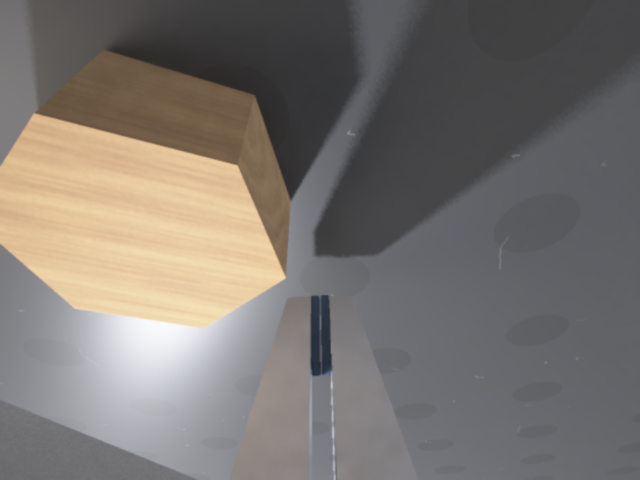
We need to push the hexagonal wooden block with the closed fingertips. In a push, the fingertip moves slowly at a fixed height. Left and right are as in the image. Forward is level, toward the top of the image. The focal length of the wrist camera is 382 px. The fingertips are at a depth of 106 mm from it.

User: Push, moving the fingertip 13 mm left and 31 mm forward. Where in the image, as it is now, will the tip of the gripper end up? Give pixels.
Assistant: (258, 220)

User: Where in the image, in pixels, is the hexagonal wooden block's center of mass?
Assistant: (160, 207)

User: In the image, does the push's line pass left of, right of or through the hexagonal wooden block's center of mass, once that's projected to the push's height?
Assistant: Right of it

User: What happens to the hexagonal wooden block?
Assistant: It slides, and turns counterclockwise by about 15° (seen from above).

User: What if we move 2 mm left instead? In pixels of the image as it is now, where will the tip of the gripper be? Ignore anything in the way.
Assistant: (314, 302)

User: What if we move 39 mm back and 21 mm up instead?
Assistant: (321, 431)

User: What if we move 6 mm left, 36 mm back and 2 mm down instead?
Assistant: (304, 359)

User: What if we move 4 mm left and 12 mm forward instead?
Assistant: (304, 275)

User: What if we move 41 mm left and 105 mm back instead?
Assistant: (233, 435)
